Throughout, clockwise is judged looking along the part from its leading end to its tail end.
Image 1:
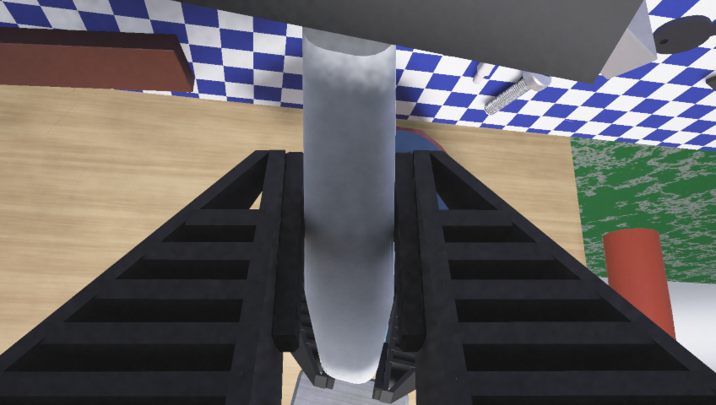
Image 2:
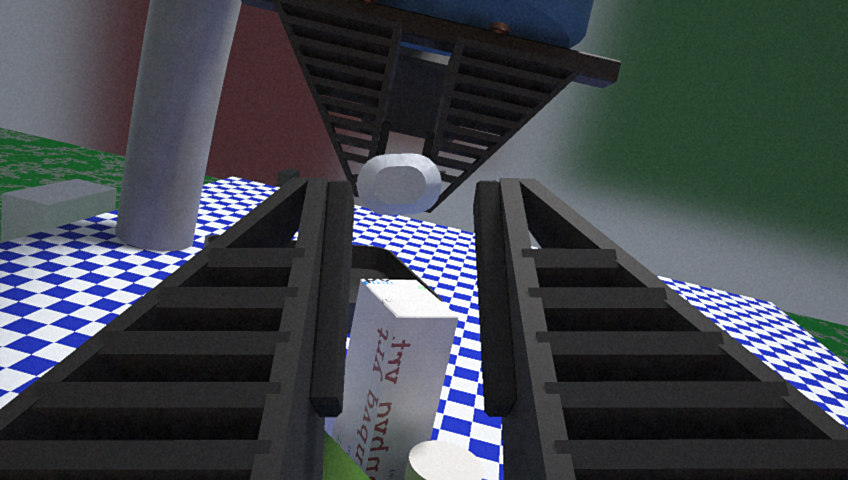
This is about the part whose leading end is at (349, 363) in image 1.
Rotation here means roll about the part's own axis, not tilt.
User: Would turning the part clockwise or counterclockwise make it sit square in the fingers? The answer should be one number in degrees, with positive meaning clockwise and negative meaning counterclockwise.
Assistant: 15
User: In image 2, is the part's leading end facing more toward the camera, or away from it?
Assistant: Toward
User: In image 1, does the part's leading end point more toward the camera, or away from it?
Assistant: Away
